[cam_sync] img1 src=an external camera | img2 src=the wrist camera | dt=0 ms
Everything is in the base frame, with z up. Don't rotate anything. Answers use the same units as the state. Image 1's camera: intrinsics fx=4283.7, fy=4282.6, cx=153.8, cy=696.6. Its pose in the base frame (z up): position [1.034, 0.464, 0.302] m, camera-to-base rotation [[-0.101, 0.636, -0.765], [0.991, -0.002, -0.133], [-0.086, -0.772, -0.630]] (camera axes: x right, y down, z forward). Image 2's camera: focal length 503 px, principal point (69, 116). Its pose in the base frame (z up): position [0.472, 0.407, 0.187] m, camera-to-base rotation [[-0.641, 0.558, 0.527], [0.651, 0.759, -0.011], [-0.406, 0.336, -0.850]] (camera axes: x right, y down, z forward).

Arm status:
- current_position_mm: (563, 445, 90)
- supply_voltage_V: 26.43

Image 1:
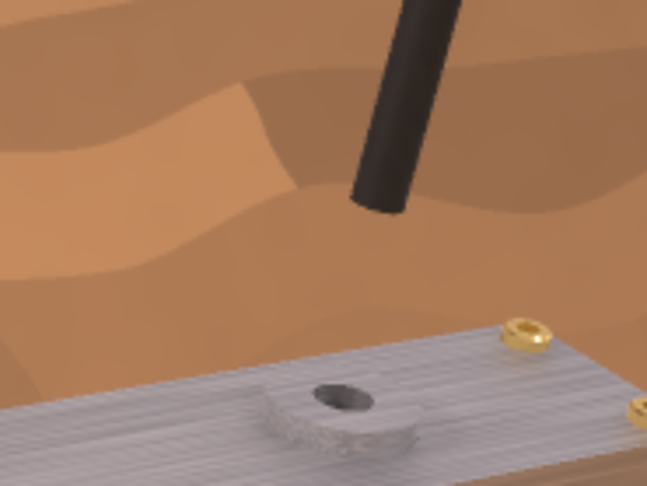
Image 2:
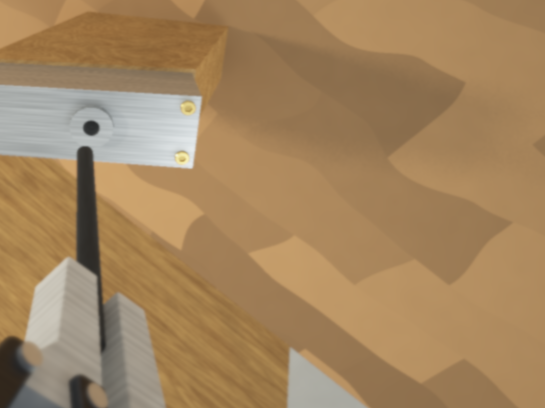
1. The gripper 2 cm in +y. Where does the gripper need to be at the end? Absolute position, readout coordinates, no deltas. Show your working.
Now at (563, 445, 90)
Move by (0, 20, 0)
x: 563 + 0 = 563
y: 445 + 20 = 465
z: 90 + 0 = 90
Answer: (563, 465, 90)
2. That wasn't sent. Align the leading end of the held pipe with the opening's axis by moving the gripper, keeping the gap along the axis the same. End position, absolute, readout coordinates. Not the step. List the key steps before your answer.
Now at (563, 445, 90)
Move by (-1, 1, 0)
x: 563 - 1 = 562
y: 445 + 1 = 446
z: 90 + 0 = 90
Answer: (562, 446, 90)
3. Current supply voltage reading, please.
26.43 V
